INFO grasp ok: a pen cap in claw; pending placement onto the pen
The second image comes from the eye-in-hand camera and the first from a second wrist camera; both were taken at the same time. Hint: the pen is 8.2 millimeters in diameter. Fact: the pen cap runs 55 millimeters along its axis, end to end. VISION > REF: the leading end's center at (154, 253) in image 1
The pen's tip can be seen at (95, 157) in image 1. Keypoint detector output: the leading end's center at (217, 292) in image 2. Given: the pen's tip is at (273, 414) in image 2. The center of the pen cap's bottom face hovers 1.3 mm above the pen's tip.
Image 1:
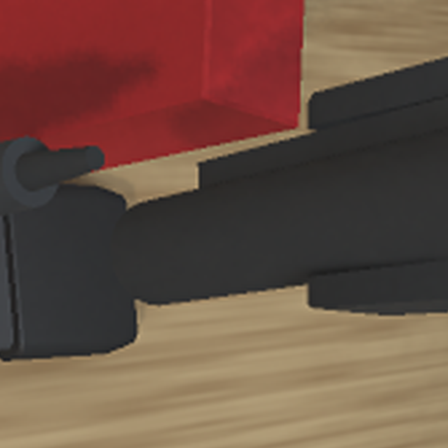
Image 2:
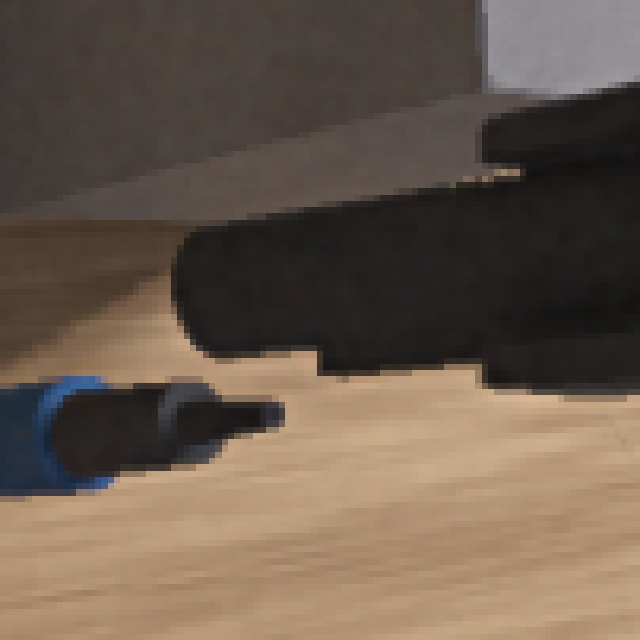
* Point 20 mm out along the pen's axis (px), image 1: (228, 128)
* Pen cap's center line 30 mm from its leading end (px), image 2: (523, 250)
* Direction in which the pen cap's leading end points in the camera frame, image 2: [-0.78, 0.01, 0.62]
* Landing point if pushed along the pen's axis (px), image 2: (208, 294)
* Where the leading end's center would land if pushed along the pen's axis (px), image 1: (146, 254)
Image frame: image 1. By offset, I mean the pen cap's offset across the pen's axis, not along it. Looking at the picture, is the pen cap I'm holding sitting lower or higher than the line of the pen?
lower
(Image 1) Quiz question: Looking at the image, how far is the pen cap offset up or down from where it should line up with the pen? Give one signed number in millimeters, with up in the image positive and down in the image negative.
-10.6 mm
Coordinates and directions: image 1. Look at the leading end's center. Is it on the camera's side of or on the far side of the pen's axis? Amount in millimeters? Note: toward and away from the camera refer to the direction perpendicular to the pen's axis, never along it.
Far side, 4.1 mm
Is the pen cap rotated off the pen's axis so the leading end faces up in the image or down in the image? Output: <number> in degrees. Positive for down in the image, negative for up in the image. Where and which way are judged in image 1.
1
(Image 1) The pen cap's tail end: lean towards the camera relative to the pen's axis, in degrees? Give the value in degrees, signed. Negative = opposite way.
9
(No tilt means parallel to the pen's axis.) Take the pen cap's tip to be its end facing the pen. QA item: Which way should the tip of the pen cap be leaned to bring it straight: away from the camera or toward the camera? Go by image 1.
The tip should be leaned 9° toward the camera.
